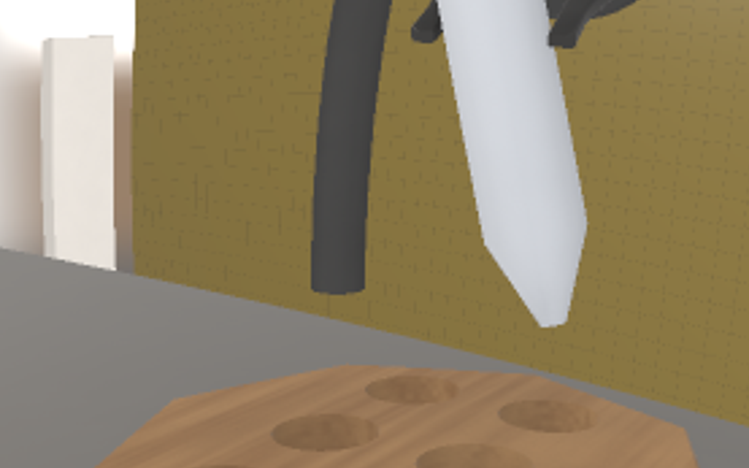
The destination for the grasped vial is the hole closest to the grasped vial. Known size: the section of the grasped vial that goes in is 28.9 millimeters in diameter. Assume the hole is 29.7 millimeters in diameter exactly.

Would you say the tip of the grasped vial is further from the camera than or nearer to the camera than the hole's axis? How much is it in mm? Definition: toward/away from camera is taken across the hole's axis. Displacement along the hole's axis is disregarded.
Hard to tell from this view: somewhere between 7 mm nearer and 4 mm further. A closer look or another angle would help.
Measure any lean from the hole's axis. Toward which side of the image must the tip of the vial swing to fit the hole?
Left
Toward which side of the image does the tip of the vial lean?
Right
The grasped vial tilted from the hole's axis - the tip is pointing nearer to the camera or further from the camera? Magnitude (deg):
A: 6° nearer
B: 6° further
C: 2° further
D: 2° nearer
A
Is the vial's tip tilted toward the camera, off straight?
Yes.
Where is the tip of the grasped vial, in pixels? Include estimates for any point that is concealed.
x=553, y=324
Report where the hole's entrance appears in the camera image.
x=549, y=415
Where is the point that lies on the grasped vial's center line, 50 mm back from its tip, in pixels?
x=519, y=149
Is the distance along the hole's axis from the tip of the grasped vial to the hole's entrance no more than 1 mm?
no
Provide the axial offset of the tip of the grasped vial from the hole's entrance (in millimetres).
27 mm
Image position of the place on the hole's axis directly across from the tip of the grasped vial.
x=555, y=325
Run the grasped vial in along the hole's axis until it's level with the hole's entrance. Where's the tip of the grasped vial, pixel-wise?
x=547, y=414
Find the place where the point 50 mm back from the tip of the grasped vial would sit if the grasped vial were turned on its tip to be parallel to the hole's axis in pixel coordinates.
x=567, y=146
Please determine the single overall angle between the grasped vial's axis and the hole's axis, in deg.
16°
